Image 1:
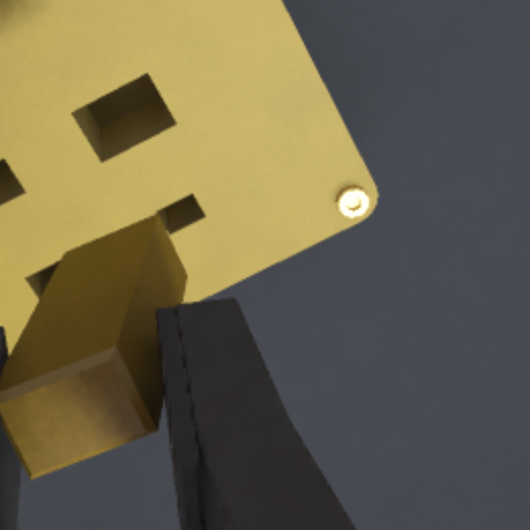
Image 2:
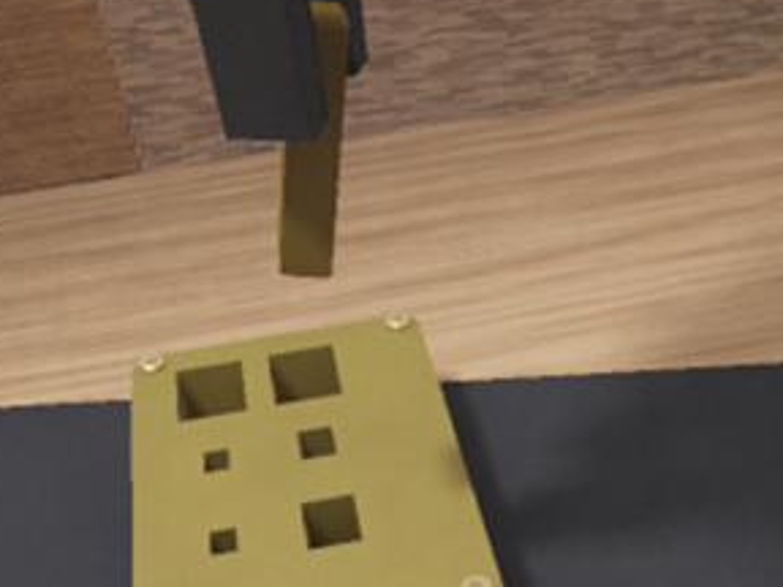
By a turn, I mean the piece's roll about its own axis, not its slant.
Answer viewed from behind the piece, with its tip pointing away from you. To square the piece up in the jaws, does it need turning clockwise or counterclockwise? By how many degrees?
Clockwise, 19°
